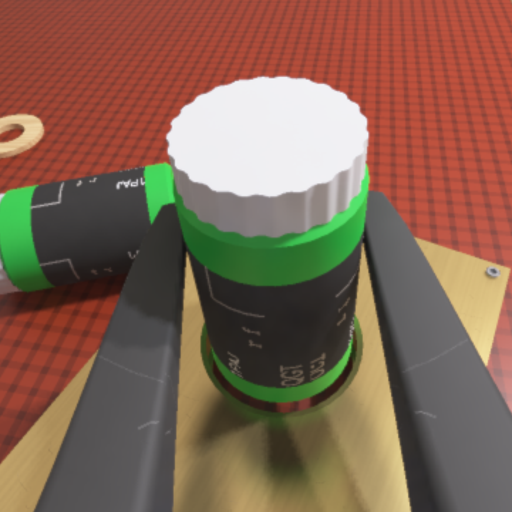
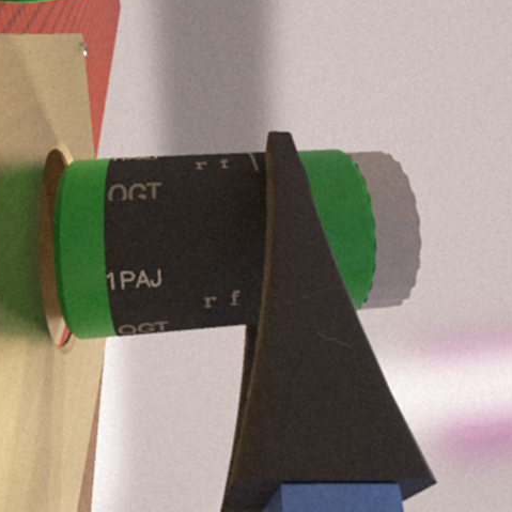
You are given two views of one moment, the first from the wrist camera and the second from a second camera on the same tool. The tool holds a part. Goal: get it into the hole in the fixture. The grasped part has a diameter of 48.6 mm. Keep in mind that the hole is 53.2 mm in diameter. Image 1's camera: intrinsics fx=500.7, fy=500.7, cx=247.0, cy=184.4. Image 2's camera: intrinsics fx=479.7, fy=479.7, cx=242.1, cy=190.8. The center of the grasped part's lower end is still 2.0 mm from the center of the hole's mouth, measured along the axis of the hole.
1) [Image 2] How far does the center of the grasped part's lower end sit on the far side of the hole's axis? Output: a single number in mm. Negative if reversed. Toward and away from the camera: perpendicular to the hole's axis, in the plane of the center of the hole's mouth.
-0.7
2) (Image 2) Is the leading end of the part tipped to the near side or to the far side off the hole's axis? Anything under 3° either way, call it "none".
none
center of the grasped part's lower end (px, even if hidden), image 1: [280, 336]
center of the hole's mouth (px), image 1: [280, 336]
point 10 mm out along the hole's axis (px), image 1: [279, 320]
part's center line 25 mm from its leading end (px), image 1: [277, 293]
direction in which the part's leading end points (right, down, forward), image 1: [0.08, 0.74, 0.67]
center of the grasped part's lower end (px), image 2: [73, 248]
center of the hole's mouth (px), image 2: [66, 245]
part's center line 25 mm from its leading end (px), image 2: [166, 242]
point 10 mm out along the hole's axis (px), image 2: [104, 242]
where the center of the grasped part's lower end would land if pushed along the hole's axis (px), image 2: [66, 248]
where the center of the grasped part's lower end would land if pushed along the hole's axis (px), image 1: [280, 339]
